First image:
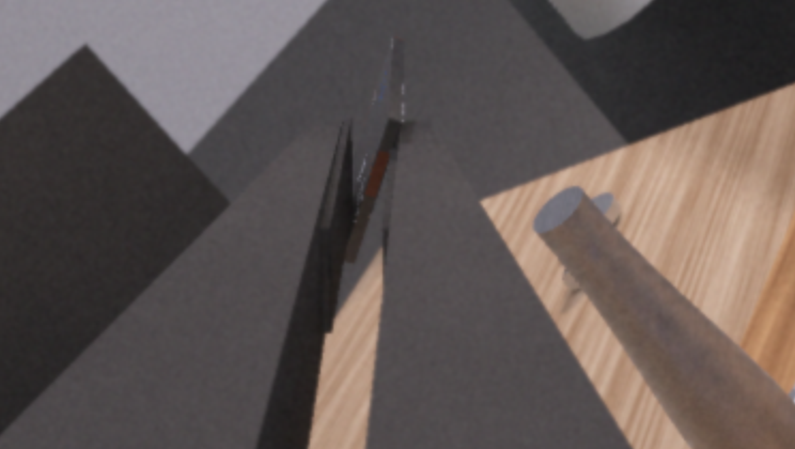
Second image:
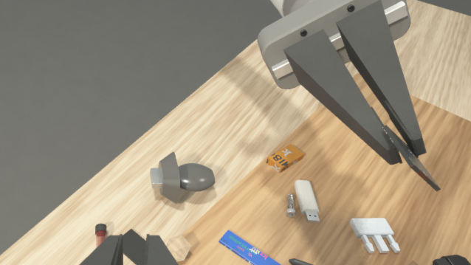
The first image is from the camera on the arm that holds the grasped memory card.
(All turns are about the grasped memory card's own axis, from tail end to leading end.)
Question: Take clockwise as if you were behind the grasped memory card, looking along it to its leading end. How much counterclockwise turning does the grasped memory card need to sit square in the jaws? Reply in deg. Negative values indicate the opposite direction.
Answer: 18

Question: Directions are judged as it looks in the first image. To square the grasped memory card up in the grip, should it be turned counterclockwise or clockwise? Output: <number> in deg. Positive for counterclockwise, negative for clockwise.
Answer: 18

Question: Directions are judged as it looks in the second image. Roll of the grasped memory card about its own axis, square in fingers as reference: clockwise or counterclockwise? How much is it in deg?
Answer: Counterclockwise, 18 degrees
